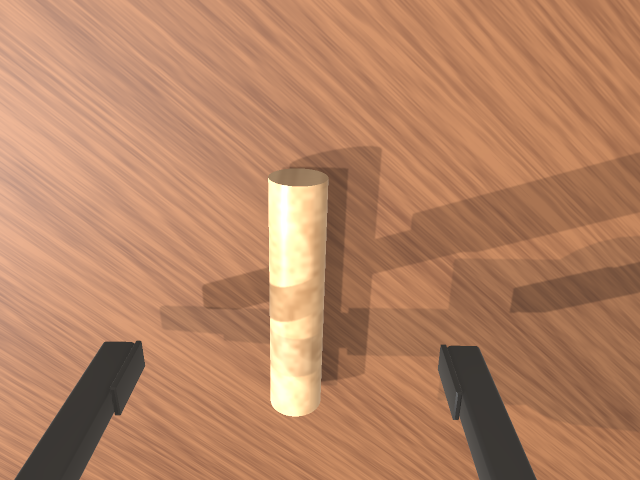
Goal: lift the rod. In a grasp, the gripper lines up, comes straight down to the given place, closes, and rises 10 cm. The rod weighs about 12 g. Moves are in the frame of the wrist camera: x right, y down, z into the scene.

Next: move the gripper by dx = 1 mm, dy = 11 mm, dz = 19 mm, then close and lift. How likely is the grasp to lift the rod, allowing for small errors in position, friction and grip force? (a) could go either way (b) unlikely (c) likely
c

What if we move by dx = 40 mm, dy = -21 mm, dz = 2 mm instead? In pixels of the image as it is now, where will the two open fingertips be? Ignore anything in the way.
(275, 284) and (567, 288)

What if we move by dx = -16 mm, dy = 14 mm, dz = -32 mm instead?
(39, 434) and (404, 439)
